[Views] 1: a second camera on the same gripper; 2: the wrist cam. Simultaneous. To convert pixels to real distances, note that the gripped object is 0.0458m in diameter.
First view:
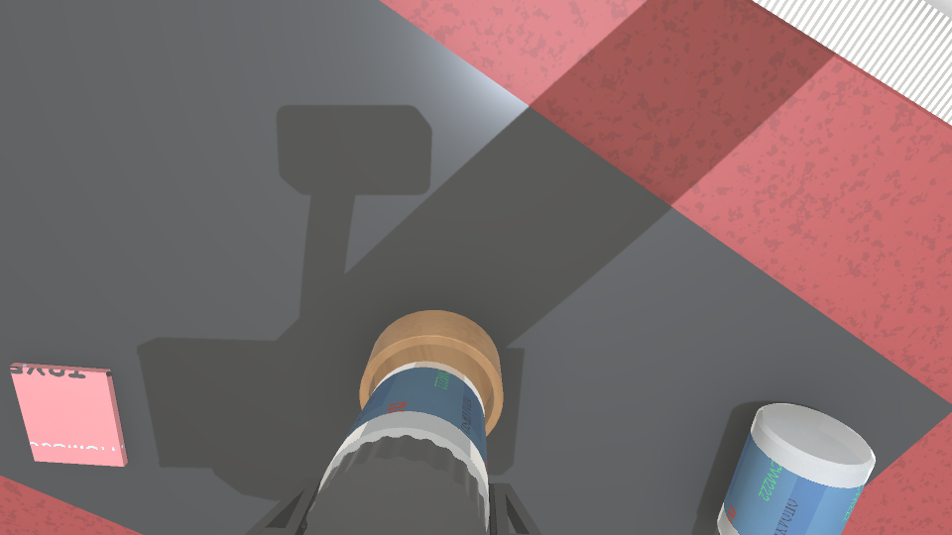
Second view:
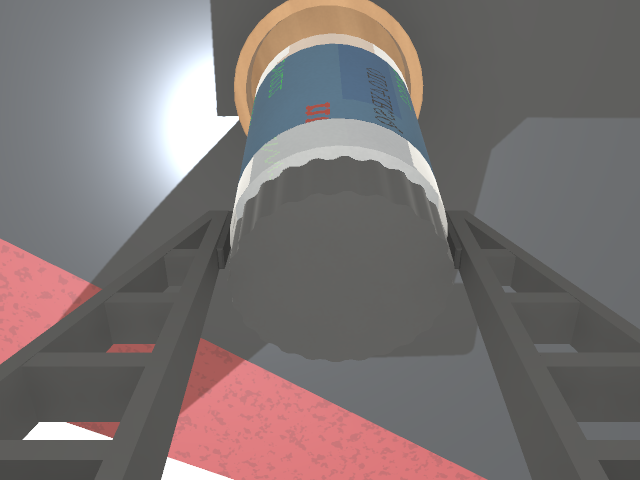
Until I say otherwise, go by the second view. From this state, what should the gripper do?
Tilt the gripped object's back end 14.7° toward the top of the picture, pivoting on its leading end. Then push it straight in.
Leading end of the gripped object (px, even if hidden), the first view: (426, 416)
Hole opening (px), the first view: (431, 399)
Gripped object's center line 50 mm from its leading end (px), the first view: (410, 481)
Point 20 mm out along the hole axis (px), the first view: (427, 430)
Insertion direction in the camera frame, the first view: [-0.01, -0.36, 0.93]
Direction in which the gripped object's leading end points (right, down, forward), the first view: [0.00, -0.11, 0.99]
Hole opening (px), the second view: (328, 93)
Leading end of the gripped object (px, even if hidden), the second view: (331, 108)
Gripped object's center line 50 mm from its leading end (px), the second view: (336, 201)
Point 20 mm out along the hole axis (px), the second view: (328, 104)
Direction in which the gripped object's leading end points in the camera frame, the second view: [-0.01, -0.60, 0.80]
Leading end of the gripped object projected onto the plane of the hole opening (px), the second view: (331, 99)
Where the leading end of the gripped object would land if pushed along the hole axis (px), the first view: (429, 395)

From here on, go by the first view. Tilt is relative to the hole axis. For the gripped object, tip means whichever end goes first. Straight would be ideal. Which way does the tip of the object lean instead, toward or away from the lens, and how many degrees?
Away from the lens, 14.6°
